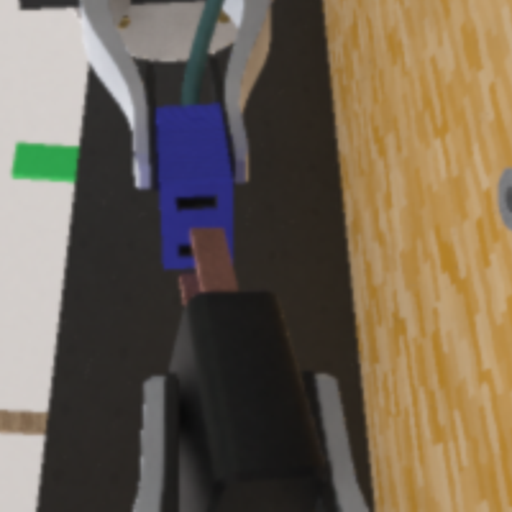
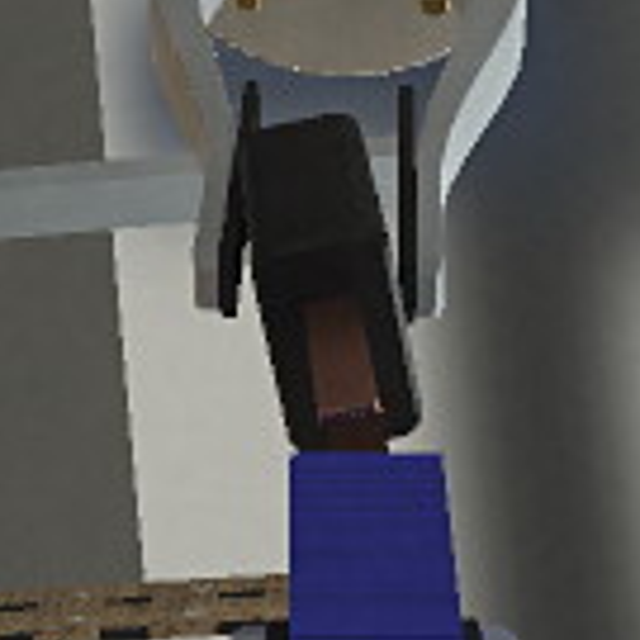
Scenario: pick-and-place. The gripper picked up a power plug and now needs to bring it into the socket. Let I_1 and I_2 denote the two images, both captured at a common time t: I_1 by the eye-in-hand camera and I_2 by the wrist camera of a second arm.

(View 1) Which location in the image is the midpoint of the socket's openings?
(197, 227)
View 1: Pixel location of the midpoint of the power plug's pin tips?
(200, 252)
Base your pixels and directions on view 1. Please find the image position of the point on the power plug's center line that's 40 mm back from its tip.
(245, 475)
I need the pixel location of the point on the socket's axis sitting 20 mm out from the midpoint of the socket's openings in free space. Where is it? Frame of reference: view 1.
(205, 310)
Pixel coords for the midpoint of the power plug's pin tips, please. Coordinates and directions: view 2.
(360, 463)
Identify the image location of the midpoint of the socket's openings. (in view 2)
(364, 540)
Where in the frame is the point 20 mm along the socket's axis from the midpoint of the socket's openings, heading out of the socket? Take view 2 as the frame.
(357, 391)
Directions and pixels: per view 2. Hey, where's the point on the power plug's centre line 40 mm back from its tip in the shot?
(320, 245)
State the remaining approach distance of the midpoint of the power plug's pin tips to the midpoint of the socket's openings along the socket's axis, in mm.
8.1 mm
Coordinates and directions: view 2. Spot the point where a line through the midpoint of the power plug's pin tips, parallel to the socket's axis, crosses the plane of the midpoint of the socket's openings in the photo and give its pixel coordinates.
(363, 527)
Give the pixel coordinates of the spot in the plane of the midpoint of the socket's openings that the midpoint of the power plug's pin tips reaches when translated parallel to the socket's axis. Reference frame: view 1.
(197, 220)
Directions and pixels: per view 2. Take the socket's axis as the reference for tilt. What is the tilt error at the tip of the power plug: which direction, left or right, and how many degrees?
Right, 5.3°
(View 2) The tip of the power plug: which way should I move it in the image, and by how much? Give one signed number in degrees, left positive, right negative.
5.3°
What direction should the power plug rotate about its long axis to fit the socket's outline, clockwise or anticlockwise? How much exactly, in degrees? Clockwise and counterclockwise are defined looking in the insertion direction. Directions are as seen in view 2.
Anticlockwise, 10.2°
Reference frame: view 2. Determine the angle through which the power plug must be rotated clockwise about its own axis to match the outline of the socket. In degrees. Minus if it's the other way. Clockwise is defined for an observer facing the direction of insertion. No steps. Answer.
-10.2
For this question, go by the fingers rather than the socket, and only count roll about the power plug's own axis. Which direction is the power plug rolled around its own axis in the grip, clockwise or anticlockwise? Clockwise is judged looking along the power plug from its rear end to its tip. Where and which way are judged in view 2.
Clockwise
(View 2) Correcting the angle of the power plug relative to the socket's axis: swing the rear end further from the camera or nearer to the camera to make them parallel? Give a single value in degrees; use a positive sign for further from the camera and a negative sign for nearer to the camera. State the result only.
-4.8
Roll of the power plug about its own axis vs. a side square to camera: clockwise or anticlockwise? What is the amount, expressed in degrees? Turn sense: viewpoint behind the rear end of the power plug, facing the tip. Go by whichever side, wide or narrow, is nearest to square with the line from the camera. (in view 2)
Clockwise, 1.3°
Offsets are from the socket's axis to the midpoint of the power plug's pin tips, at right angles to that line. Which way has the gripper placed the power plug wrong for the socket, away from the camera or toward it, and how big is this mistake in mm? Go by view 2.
Toward the camera, 1.7 mm.
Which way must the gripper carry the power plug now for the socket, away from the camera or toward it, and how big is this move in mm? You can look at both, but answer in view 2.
Away from the camera, 1.7 mm.
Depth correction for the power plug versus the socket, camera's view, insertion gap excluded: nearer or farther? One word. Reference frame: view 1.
farther
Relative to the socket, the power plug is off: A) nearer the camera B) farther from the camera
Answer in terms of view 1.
A
